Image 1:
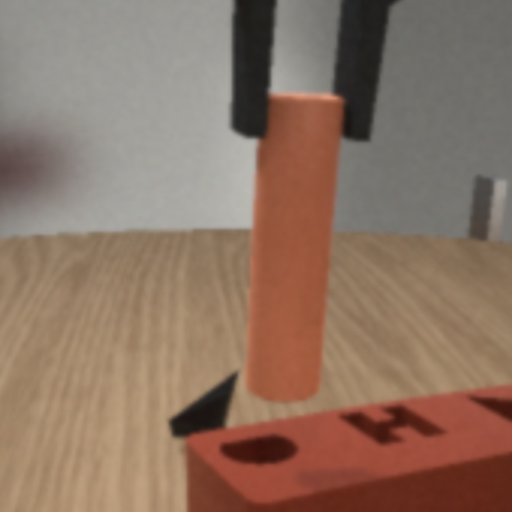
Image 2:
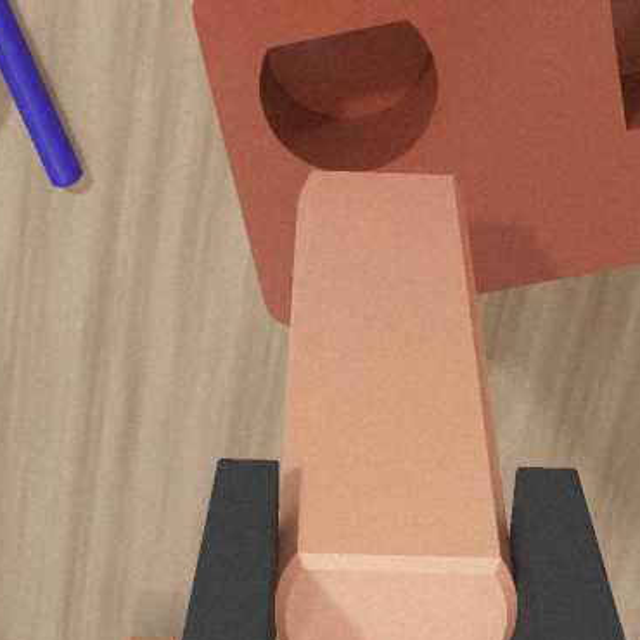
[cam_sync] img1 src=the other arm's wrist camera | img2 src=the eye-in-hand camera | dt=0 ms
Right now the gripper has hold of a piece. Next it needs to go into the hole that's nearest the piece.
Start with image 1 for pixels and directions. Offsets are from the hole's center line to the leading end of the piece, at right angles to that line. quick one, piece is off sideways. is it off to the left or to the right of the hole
to the right
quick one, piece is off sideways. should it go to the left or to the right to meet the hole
to the left
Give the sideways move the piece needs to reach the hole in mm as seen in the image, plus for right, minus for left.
-7.8 mm
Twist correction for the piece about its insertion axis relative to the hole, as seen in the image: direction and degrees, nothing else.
counterclockwise 14°
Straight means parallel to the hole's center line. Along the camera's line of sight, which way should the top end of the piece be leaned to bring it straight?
Away from the camera
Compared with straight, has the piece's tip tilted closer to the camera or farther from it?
Farther from the camera.
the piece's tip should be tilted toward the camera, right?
yes
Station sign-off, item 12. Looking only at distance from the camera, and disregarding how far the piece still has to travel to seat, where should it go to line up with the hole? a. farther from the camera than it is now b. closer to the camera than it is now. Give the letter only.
a
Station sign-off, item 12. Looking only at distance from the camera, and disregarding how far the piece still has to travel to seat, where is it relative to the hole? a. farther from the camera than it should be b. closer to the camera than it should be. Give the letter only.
b
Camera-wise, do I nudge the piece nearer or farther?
farther
